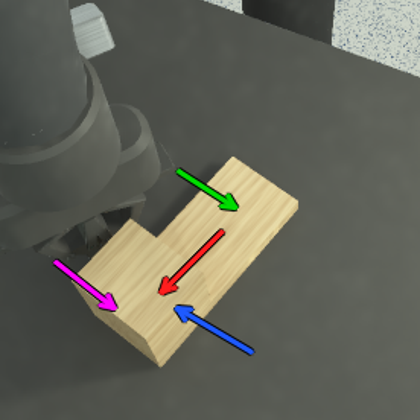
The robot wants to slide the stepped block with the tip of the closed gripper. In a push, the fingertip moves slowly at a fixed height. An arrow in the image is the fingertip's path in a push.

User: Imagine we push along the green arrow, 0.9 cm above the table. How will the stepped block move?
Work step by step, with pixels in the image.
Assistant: The push goes from [178, 171] to [235, 207].
In the image, it goes mostly right.
The center of mass is at [166, 277]. Projected to the push's height, it's at [170, 286].
The push's line passes above the center of mass.
Pushing right, above the center of mass, turns it clockwise.
Answer: It slides, and turns clockwise by about 20° (seen from above).
